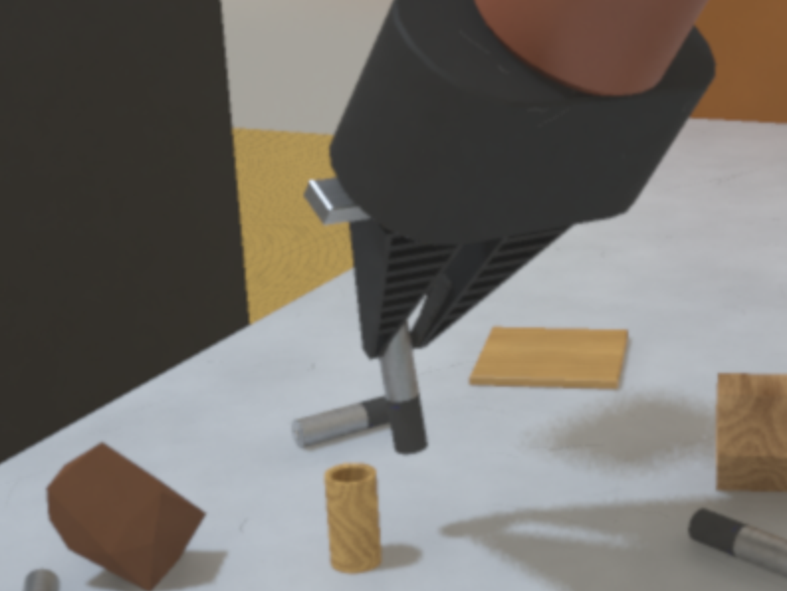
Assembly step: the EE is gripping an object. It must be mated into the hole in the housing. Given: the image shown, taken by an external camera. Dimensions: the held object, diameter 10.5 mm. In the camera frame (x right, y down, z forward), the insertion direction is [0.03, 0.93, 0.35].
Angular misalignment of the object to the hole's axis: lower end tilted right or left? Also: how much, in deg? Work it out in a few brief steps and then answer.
Lower end at (411, 448)
30 mm back along its center line: (396, 357)
If it were straight, that would be at (406, 356)
The difference has a component of 10.5 px left
At about 3.33 px/mm, that's 10.5 / 3.33 = 3.2 mm
Its rear end leans asin(3.2 / 30) = 6° that way, so its lower end points right
Answer: 6° right

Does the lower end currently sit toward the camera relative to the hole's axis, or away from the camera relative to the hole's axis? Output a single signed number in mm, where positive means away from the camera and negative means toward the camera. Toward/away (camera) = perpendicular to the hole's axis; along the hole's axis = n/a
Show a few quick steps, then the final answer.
Lower end at (411, 448), hole at (350, 473)
Gap along the axis ≈ 0.7 mm
Pushed straight in, it lands at (411, 450)
Its miss has a component of 19.0 px away from the camera
Scale that way ≈ 1.34 px/mm
Offset = 19.0 / 1.34 = 14.2 mm
Answer: 14.2
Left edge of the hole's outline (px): (330, 474)
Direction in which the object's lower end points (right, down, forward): [0.13, 0.93, 0.35]
